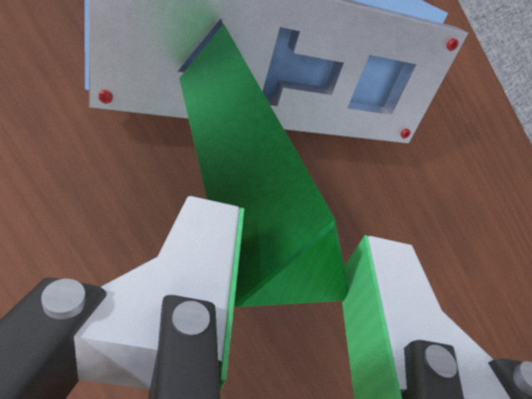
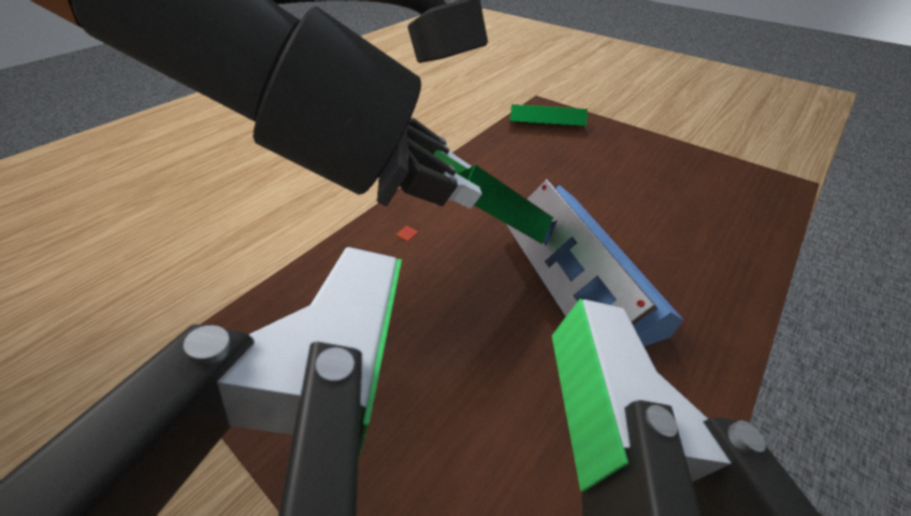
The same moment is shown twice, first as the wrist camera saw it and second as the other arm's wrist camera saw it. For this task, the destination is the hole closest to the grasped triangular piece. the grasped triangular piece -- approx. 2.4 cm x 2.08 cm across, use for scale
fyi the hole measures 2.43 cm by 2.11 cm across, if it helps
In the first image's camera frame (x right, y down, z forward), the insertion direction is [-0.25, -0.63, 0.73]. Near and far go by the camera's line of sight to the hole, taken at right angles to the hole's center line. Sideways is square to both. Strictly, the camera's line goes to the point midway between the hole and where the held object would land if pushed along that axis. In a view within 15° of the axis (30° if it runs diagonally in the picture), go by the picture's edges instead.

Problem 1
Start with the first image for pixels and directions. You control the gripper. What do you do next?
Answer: It's lined up and straight, so slide it straight in.
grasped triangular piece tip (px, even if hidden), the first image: [216, 63]
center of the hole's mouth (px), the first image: [213, 58]
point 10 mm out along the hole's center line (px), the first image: [218, 69]
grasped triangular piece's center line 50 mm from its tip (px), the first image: [247, 138]
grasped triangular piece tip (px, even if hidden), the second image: [541, 229]
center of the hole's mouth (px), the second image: [545, 231]
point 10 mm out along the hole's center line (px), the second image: [538, 227]
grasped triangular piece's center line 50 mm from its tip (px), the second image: [504, 206]
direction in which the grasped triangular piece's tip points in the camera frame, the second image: [0.70, 0.29, 0.66]
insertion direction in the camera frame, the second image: [0.69, 0.29, 0.66]
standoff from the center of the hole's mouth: 5.4 mm
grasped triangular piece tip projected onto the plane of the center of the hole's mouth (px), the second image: [545, 231]
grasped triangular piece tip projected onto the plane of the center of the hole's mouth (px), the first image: [213, 58]
